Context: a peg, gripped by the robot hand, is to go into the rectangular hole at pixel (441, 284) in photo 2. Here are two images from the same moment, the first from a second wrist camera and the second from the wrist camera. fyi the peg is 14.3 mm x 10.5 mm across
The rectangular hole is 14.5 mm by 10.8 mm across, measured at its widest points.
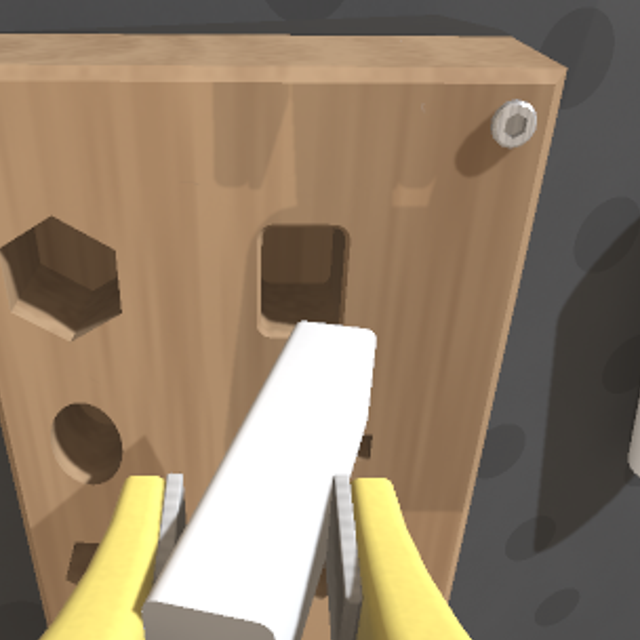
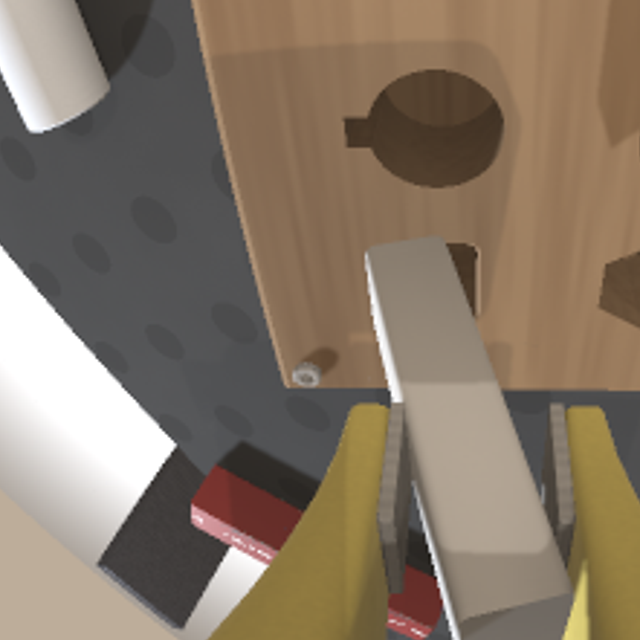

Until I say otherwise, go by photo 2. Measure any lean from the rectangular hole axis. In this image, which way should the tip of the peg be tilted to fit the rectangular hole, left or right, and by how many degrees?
Right, 15 degrees
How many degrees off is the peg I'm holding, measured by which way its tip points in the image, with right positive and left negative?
-15°
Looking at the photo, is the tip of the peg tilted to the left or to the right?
To the left.
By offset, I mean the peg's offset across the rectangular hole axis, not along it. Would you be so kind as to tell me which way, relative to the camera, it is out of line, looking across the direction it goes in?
Toward the camera
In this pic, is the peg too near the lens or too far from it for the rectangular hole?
Too near
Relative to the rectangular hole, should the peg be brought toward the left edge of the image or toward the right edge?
It should be brought toward the right edge.
